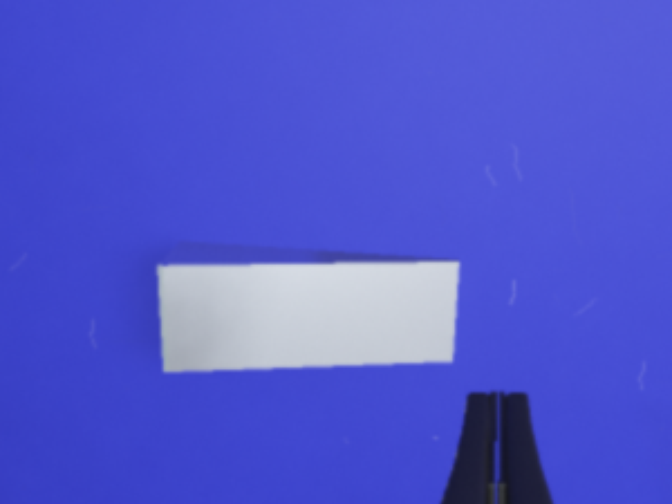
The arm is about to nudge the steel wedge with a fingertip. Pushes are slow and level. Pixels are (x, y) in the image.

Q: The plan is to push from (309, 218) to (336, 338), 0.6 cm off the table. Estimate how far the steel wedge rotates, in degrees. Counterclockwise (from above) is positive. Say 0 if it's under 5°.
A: -39
